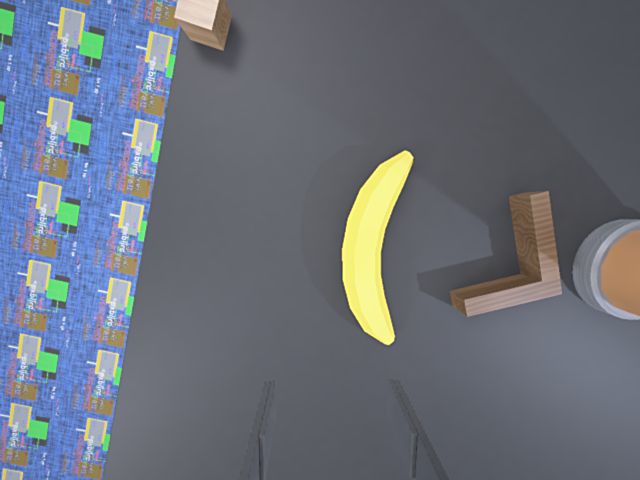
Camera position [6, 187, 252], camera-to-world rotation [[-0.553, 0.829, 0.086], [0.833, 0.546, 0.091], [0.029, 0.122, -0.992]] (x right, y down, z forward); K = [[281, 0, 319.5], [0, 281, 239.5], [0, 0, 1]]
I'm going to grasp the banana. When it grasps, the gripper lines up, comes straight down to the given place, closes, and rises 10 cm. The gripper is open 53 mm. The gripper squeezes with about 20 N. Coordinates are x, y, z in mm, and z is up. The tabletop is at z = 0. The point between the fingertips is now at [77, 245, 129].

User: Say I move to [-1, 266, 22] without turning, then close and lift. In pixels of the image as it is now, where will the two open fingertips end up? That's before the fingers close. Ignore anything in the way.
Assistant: [364, 250] and [427, 250]

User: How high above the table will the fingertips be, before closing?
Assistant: 22 mm

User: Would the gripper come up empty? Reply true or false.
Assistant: true

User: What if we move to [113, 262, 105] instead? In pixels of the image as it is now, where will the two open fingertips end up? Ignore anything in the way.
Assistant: [272, 434] and [364, 432]

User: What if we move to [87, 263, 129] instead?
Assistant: [294, 433] and [403, 432]
